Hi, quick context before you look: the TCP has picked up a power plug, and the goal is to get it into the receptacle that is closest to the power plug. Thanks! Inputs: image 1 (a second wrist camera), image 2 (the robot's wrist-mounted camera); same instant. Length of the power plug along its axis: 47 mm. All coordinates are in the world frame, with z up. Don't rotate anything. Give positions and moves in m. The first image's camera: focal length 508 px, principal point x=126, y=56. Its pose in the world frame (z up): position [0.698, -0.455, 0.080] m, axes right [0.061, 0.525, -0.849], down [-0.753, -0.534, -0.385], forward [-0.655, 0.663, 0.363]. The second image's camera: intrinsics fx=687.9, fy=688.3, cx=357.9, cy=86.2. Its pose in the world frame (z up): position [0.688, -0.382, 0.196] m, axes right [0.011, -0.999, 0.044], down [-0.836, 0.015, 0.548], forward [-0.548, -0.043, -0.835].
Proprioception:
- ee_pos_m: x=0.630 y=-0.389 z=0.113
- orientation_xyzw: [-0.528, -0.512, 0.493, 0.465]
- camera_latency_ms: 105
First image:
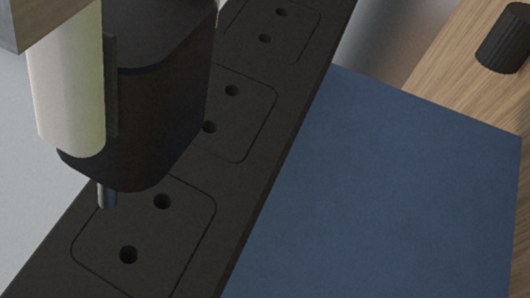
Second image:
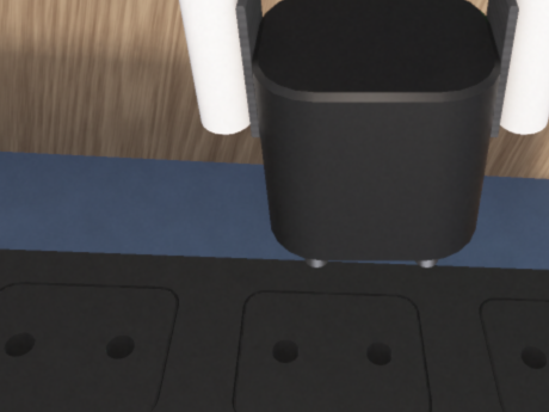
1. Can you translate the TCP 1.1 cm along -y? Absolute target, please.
x=0.630 y=-0.400 z=0.113
